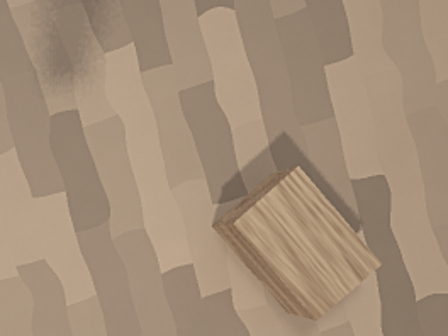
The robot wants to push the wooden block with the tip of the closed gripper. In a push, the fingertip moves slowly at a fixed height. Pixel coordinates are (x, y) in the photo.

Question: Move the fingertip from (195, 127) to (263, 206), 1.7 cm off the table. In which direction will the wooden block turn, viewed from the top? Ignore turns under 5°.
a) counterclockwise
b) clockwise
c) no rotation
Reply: c
